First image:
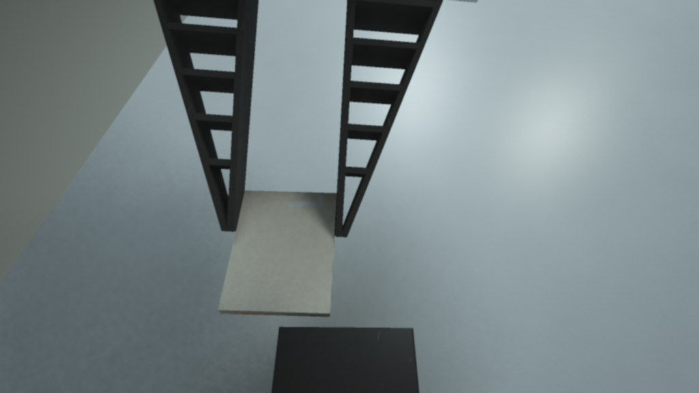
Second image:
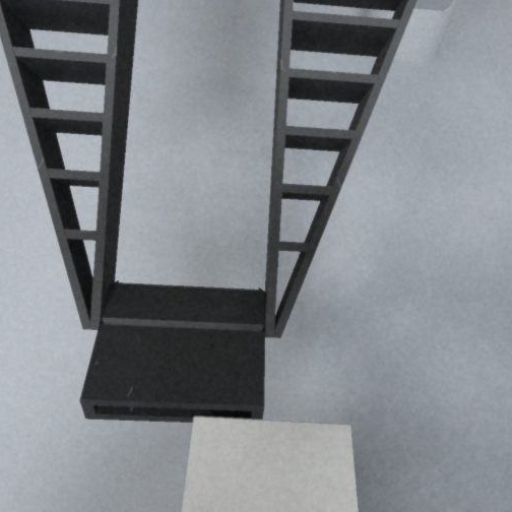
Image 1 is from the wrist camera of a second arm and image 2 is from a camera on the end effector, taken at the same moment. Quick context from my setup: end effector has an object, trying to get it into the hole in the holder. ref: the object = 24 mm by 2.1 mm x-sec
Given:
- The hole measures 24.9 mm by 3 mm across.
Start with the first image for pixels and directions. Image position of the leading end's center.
(274, 314)

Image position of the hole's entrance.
(346, 332)

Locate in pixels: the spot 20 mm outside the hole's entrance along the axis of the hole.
(347, 251)

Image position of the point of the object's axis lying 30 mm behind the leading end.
(290, 199)

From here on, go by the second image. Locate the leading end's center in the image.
(272, 423)

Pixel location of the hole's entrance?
(173, 412)

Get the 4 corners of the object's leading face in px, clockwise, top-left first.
(194, 415), (350, 423), (348, 430), (194, 422)

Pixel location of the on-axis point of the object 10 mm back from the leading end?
(270, 489)

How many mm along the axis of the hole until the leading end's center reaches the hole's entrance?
3 mm

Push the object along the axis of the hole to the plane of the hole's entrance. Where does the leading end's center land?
(272, 406)

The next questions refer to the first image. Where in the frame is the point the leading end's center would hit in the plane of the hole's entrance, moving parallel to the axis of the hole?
(272, 326)

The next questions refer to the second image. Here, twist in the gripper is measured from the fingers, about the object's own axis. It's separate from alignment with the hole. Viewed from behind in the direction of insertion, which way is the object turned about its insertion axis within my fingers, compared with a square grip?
Clockwise

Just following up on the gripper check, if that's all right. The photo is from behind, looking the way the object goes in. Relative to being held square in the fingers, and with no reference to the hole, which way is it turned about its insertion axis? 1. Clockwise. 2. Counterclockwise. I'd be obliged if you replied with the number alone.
1

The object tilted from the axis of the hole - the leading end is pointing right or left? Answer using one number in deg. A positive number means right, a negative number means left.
1

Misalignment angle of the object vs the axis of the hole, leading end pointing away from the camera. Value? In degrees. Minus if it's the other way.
2

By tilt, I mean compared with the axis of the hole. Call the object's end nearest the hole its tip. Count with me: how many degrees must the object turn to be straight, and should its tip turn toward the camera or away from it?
2 degrees, toward the camera.

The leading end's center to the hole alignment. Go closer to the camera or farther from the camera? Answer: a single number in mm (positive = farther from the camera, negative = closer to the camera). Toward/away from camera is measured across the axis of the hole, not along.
3

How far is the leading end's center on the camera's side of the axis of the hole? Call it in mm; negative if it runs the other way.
3

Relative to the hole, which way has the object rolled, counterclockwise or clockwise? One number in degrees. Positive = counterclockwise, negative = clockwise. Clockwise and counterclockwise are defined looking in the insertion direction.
0
